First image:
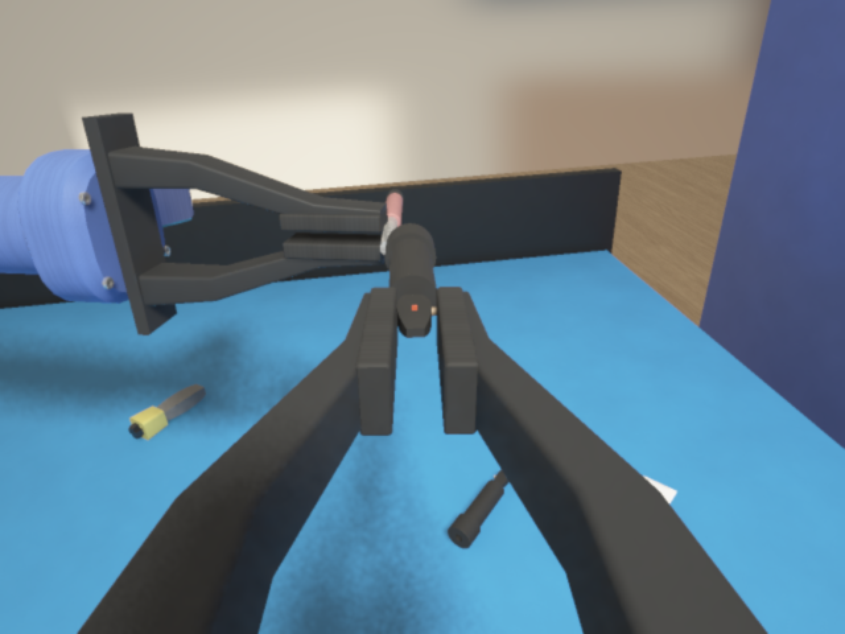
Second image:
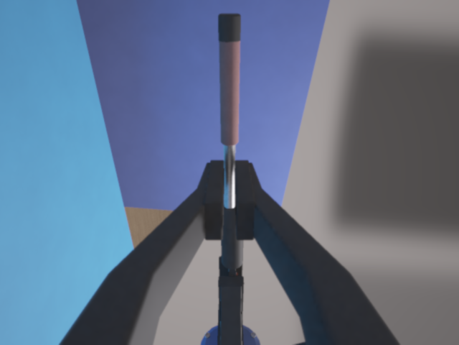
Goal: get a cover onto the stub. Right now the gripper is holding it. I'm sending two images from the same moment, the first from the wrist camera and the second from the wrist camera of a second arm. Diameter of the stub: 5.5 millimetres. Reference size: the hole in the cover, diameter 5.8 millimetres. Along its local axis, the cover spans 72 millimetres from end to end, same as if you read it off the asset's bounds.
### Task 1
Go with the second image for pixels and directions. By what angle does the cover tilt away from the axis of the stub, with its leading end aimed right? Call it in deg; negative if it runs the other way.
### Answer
-0.5
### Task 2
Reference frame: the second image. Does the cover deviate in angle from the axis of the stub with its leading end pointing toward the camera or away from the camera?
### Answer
Toward
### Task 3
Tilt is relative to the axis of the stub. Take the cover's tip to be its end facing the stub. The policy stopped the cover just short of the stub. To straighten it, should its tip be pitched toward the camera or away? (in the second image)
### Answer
Its tip should be pitched away from the camera.
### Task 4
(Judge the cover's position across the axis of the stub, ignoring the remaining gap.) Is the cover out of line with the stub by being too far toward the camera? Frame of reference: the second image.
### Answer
No
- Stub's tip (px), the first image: (387, 248)
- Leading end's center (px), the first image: (409, 246)
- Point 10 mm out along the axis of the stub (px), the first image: (386, 257)
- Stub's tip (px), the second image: (229, 205)
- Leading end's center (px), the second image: (231, 200)
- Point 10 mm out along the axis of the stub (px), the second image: (229, 219)
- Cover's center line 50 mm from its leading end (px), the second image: (232, 260)
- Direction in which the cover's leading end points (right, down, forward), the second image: [-0.01, -0.83, -0.55]
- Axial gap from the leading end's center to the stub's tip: 3.0 mm
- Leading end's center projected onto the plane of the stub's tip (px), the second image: (232, 195)
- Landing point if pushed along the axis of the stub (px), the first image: (409, 244)
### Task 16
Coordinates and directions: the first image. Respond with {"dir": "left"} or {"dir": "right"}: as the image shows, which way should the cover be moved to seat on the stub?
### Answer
{"dir": "left"}
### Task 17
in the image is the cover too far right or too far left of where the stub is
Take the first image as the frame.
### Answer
too far right
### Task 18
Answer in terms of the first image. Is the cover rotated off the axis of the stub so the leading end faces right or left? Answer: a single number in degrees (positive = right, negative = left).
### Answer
-1.5
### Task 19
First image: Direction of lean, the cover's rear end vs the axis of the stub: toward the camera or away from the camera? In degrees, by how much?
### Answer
Toward, 0.7 degrees
